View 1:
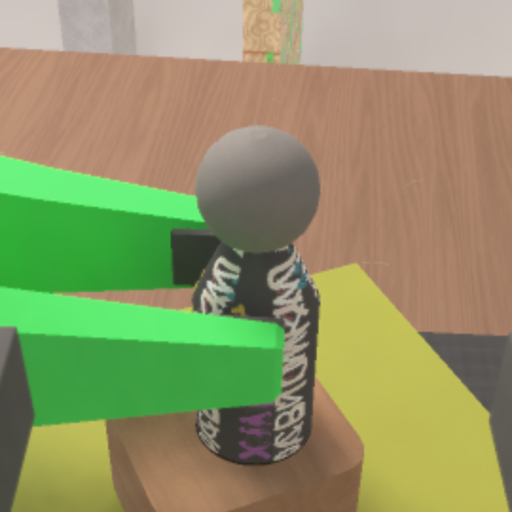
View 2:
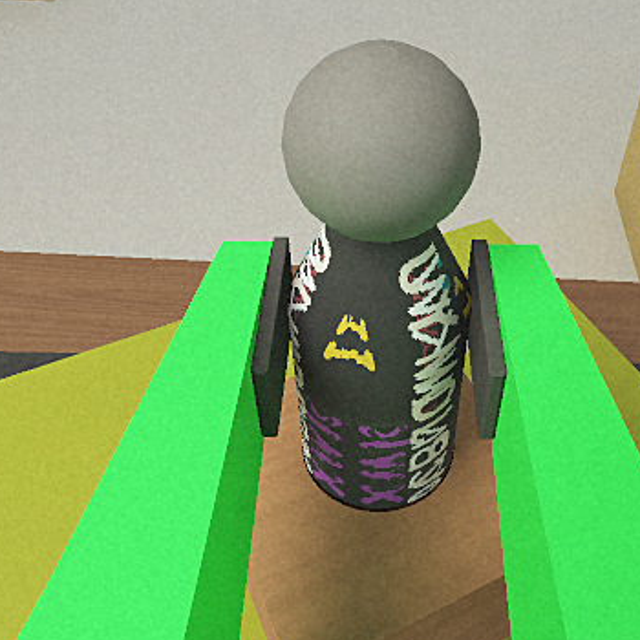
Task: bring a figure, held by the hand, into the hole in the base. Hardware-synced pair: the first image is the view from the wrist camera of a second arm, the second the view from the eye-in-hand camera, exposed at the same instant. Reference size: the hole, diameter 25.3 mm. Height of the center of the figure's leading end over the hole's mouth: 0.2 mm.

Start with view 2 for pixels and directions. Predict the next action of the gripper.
It's lined up and straight, so guide it straight in.
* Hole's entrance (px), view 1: (253, 422)
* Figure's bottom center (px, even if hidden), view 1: (254, 422)
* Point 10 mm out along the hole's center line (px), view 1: (254, 389)
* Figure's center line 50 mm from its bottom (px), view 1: (257, 231)
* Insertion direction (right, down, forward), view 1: [-0.01, 0.75, 0.66]
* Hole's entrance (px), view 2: (378, 441)
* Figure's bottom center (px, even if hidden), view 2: (378, 440)
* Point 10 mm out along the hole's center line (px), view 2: (378, 405)
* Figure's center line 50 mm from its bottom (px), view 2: (380, 204)
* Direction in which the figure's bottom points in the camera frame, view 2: [0.00, 0.74, 0.67]
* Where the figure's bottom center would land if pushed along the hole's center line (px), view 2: (378, 441)
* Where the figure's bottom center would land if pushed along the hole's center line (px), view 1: (254, 422)
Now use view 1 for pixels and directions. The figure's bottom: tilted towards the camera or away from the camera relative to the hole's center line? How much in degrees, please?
0°
